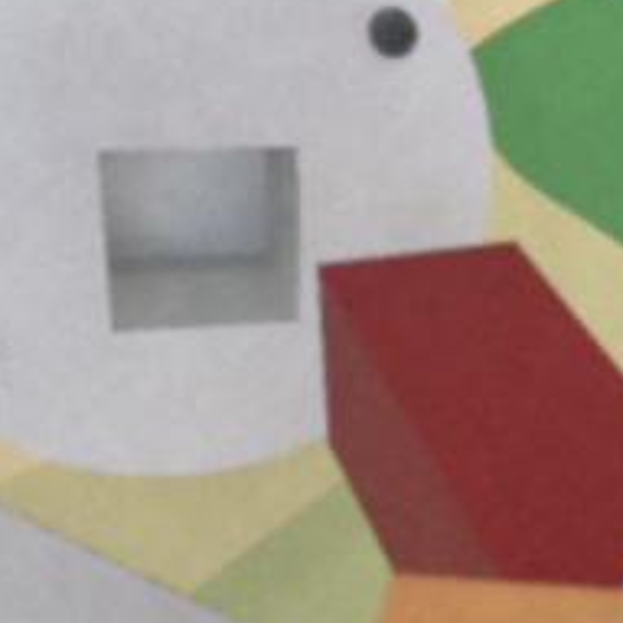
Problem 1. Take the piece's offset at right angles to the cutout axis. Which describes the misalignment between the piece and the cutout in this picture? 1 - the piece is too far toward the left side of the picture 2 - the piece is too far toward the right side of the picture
2
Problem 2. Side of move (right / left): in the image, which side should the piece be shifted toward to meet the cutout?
Left
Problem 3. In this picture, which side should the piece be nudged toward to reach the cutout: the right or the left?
It should be nudged toward the left.
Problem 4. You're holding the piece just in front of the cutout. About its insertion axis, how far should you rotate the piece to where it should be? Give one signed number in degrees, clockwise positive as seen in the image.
+3°
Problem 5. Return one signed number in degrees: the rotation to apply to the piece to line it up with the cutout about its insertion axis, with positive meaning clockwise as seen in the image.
3
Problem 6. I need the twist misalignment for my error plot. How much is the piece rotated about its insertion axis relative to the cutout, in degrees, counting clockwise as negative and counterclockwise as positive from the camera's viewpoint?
3°
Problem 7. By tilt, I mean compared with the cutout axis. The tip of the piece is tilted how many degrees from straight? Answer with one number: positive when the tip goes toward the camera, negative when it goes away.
+2°
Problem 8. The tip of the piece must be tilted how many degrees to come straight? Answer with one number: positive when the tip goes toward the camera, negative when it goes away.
-2°
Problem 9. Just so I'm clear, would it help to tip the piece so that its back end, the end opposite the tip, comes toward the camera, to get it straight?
Yes
